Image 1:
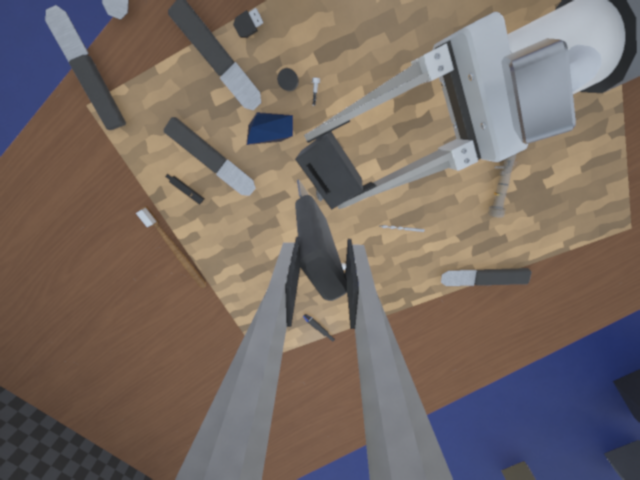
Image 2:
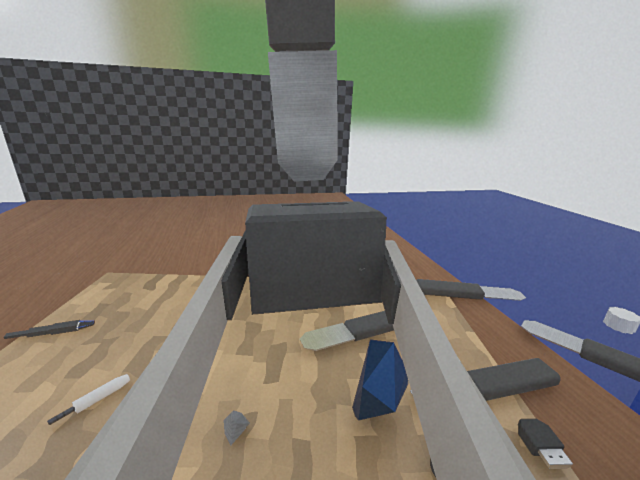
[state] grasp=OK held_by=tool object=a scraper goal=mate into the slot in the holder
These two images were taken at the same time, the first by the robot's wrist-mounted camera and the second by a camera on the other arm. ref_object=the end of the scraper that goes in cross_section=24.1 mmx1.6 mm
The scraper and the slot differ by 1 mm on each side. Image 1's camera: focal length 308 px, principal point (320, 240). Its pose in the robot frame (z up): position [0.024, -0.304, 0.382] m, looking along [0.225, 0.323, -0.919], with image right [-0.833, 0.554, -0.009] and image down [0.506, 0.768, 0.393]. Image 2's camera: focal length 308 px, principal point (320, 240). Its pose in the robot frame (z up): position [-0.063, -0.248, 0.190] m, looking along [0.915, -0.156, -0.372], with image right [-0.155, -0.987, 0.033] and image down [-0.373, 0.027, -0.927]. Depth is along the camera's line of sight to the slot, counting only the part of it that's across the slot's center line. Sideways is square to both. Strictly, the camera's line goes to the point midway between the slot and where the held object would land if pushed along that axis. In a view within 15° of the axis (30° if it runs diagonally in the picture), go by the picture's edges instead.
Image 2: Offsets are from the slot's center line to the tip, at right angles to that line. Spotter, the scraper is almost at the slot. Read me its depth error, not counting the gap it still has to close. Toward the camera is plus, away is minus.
-10.1 mm

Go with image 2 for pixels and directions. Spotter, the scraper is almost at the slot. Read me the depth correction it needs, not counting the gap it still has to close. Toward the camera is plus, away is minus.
+10.1 mm

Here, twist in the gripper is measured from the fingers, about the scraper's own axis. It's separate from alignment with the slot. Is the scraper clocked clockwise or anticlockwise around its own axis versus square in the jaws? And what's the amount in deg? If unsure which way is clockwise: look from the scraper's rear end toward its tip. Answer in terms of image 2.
32° anticlockwise

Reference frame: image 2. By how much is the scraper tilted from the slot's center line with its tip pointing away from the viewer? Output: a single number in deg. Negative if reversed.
12

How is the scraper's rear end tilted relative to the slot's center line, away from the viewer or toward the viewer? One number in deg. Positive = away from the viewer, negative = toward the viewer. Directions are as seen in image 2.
-12

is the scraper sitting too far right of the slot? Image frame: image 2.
no

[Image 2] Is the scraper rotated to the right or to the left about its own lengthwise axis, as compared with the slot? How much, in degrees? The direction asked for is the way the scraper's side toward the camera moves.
5° left

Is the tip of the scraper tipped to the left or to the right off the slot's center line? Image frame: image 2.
right

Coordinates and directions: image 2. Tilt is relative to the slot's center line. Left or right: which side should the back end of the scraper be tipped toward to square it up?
Right

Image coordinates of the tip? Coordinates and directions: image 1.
(306, 191)

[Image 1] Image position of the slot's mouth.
(318, 179)

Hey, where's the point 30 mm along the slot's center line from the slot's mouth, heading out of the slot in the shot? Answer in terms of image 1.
(313, 192)

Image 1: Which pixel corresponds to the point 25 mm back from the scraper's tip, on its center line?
(308, 201)

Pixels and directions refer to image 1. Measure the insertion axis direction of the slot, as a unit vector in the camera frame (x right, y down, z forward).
[0.10, -0.46, 0.88]

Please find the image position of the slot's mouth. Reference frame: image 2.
(315, 204)

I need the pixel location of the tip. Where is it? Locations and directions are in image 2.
(308, 180)

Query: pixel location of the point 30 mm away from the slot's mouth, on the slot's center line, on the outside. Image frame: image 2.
(314, 123)

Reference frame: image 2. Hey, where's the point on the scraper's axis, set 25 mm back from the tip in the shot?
(305, 116)

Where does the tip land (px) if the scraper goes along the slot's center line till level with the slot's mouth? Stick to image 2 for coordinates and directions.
(309, 200)

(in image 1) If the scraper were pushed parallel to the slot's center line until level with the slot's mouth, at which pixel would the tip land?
(307, 187)

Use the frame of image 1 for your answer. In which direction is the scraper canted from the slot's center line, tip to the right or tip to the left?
left
